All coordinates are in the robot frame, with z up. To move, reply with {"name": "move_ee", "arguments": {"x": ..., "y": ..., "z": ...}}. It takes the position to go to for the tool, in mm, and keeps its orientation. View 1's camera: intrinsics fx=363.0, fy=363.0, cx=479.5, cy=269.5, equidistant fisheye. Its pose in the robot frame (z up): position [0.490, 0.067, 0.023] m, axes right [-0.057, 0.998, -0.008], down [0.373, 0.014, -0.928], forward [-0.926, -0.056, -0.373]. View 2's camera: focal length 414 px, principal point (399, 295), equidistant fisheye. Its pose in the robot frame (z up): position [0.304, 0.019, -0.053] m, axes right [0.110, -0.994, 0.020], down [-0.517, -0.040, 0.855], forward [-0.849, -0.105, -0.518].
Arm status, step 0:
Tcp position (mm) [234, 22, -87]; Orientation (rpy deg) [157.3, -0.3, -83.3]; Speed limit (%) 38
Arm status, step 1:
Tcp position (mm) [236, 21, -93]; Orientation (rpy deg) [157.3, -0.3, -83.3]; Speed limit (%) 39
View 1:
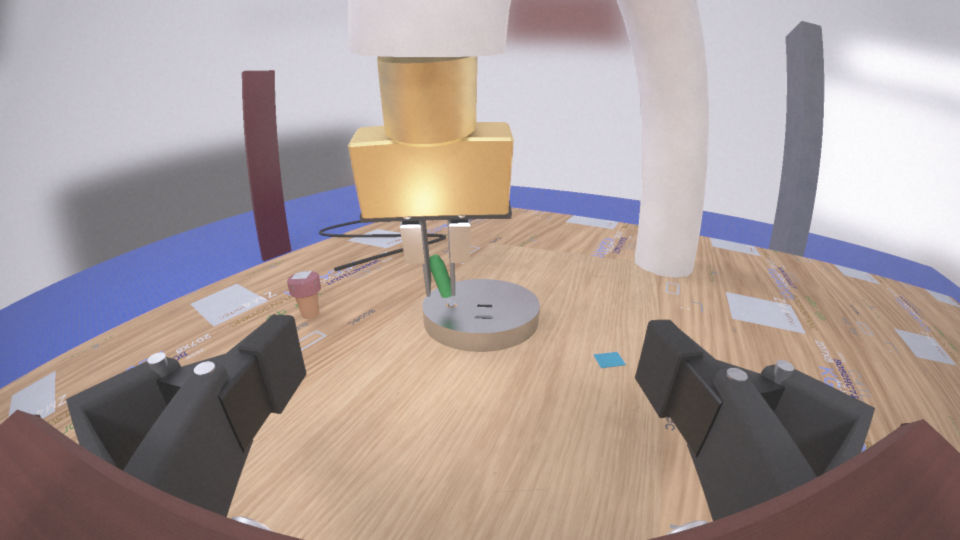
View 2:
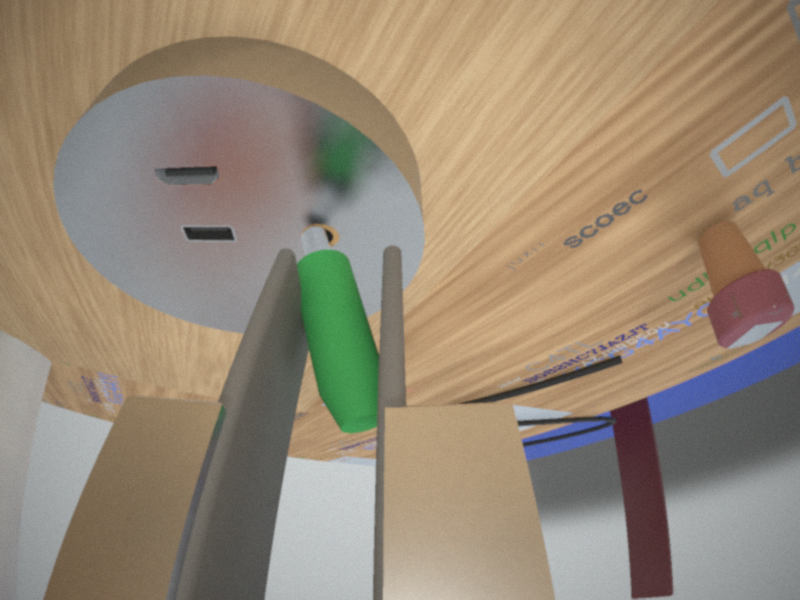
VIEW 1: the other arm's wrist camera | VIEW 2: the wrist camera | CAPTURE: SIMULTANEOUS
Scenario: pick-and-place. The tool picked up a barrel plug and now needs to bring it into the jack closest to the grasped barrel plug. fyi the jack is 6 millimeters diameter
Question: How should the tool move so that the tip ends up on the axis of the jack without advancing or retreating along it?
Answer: {"name": "move_ee", "arguments": {"x": 233, "y": 20, "z": -93}}

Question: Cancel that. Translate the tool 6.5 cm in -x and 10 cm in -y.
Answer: {"name": "move_ee", "arguments": {"x": 171, "y": -79, "z": -93}}
